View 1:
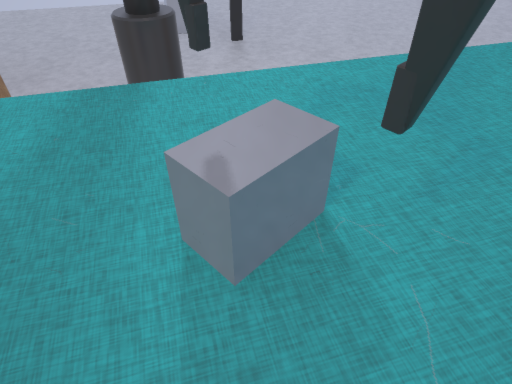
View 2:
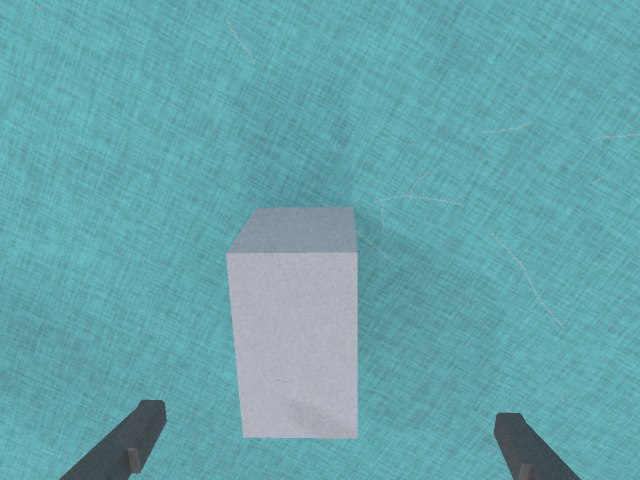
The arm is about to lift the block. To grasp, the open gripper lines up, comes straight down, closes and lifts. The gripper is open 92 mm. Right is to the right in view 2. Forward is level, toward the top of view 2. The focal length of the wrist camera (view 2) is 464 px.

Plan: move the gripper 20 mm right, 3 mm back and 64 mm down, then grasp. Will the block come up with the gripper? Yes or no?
No

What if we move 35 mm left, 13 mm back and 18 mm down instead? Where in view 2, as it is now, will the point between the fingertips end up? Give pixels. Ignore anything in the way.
(224, 410)

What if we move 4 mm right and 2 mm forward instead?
(342, 412)

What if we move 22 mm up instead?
(325, 479)

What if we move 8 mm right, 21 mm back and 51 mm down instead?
(351, 373)

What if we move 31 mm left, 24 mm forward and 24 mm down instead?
(231, 299)

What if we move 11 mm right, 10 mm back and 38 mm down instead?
(360, 369)

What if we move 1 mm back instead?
(328, 420)

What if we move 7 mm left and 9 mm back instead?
(305, 441)
